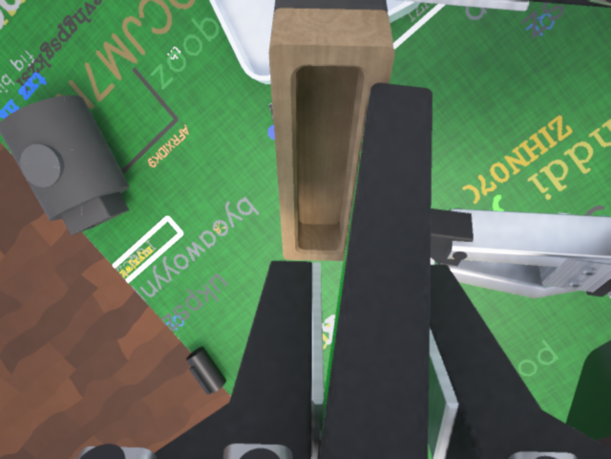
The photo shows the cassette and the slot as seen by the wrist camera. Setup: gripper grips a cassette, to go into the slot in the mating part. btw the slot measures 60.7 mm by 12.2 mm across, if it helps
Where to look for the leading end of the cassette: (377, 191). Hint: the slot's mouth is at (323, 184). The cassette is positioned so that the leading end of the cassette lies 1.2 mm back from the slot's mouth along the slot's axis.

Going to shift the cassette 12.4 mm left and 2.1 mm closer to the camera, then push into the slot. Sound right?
Not yet. Tilt the cassette's back end 9 degrees right, pivoting on its leading end. Then make that move, and push it straight in.
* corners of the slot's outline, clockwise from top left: (295, 68), (366, 69), (340, 253), (298, 252)
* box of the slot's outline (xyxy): [295, 68, 366, 253]
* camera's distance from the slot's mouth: 9.8 cm
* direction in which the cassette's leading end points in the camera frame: [0.17, -0.82, 0.55]
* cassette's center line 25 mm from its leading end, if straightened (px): (387, 290)
